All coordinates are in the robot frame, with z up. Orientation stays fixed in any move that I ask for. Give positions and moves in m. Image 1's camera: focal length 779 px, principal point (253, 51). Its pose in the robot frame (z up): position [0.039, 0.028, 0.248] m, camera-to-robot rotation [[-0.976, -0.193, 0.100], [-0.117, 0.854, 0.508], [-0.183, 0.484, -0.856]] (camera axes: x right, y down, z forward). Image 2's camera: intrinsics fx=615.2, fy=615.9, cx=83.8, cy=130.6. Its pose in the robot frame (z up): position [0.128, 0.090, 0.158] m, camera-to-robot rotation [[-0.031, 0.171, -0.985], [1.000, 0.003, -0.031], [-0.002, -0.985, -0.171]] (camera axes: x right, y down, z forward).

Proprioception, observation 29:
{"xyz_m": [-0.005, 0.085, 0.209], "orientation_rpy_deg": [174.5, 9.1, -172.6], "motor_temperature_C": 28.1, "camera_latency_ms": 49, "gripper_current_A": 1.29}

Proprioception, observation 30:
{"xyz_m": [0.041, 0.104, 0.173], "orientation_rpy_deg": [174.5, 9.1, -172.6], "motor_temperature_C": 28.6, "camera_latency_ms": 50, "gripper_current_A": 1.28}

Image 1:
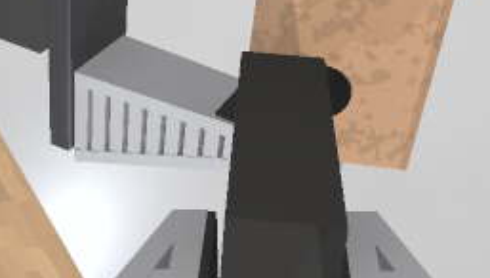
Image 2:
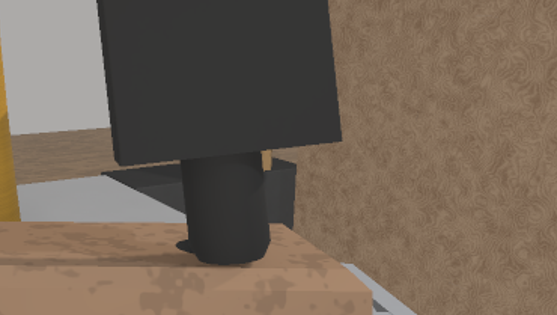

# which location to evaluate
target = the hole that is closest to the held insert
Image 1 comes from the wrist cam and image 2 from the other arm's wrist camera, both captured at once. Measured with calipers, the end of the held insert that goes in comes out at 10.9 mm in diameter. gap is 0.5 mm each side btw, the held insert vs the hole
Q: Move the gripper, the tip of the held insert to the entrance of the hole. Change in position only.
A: [-0.008, -0.001, -0.002]
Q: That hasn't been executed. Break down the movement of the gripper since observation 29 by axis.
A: [0.046, 0.019, -0.036]
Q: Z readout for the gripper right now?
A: 0.173
